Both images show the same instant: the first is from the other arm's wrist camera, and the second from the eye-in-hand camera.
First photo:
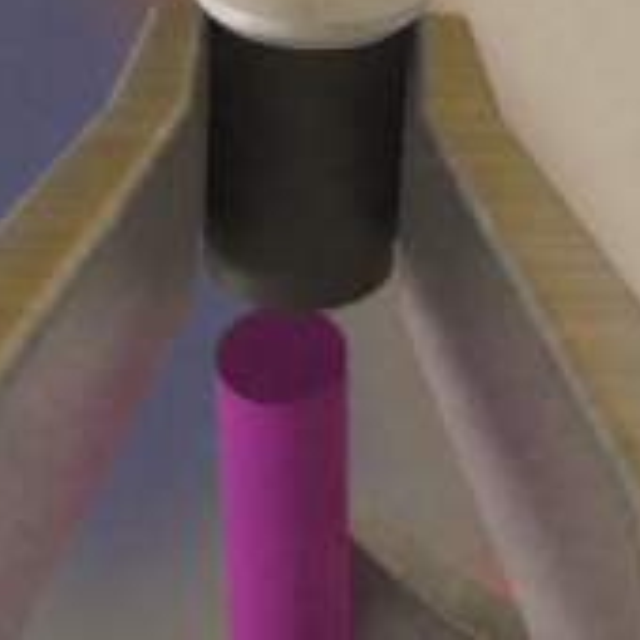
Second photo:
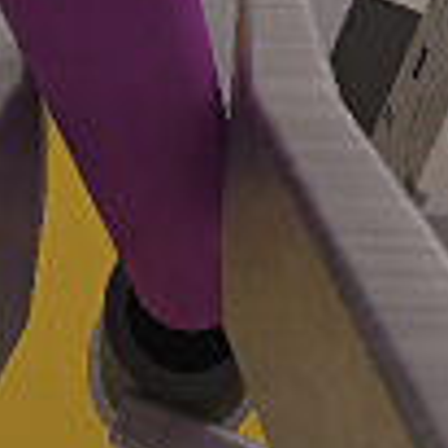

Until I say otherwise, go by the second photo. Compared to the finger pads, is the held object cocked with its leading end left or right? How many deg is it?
8 degrees right
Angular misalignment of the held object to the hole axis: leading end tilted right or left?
right
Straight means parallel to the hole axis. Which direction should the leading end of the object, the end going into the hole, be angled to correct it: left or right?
left
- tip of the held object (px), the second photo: (194,263)
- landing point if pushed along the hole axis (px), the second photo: (187,291)
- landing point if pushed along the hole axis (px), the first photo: (286,248)
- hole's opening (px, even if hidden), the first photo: (299,253)
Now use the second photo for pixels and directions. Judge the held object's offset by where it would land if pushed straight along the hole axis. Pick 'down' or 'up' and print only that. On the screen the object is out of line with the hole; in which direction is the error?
up
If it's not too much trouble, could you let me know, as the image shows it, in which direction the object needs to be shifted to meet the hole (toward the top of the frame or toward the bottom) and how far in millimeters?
Toward the bottom of the frame, 1.5 mm
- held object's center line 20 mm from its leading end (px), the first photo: (285,498)
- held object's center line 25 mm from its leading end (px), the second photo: (169,190)
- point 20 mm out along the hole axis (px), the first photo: (290,429)
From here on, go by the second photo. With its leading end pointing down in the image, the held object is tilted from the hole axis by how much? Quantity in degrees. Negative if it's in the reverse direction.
0
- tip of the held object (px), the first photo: (281,352)
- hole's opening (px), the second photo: (189,305)
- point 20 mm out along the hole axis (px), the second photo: (202,256)
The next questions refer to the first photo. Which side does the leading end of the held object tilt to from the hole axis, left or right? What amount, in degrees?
3 degrees left
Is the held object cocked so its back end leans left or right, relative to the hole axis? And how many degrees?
3 degrees right
